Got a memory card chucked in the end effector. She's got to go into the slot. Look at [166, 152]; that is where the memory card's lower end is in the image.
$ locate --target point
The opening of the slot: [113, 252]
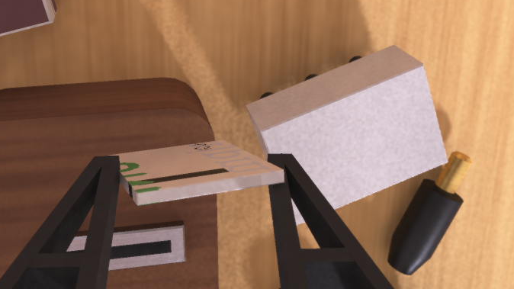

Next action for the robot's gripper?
Tilt the memory card's back end 9° to the left and 14° further from the camera, pivoting on its leading end. Shift the memory card 13 mm to the left and 25 mm further from the camera. Then slide it straight in.
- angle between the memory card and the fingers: 32°
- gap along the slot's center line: 5 mm
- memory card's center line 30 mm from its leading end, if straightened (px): [184, 232]
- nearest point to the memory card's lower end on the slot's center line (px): [114, 264]
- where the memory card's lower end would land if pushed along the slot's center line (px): [164, 143]
